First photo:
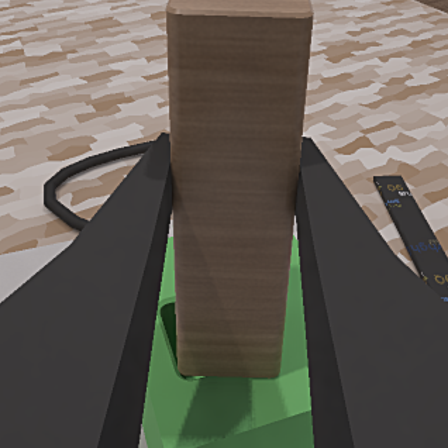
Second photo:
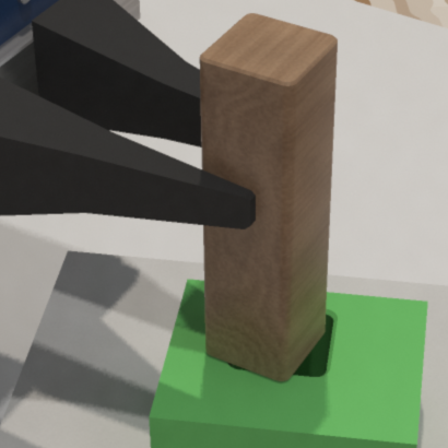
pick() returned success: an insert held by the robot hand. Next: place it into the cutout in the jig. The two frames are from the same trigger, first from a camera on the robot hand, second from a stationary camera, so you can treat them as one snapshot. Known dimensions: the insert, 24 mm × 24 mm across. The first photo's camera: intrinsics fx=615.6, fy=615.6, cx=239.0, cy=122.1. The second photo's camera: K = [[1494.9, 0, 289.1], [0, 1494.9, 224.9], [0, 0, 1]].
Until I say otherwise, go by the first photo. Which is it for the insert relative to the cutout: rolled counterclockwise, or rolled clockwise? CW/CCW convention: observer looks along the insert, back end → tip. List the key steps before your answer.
Across its tip, its midline runs from (183, 335) to (276, 338)
Matched to the cutout, that would run from (185, 348) to (272, 325)
So it's rolled about 21° clockwise
=> Clockwise
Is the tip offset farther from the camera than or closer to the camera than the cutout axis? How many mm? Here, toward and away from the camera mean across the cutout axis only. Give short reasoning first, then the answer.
The first photo: tip at (230, 336), cutout at (216, 326)
The second photo: tip at (265, 341), cutout at (283, 338)
Let g be the gap along the axis, d the offset away from the first photo's camera, and s the offset to the right in the first photo
s ≈ 3.4 mm
In the first photo it looks -2.4 mm out along the axis: 0.66 g + 0.75 d - 0.01 s = -2.4
In the second photo it looks -1.0 mm out along the axis: 0.74 g - 0.29 d - 0.6 s = -1.0
Solving: g = 0.1 mm, d = -3.3 mm
=> Closer, 3.3 mm
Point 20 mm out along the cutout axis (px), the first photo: (217, 266)
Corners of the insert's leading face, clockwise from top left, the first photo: (187, 300), (274, 303), (278, 377), (179, 374)
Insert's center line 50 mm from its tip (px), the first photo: (235, 168)
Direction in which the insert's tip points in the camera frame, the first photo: [-0.03, 0.87, 0.50]
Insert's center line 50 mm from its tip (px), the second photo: (267, 184)
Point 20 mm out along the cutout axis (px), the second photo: (284, 278)
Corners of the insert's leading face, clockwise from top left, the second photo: (248, 302), (325, 330), (284, 383), (205, 353)
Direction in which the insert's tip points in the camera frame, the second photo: [-0.02, 0.79, 0.61]
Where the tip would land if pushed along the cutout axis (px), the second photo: (265, 342)
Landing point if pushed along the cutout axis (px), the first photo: (230, 337)
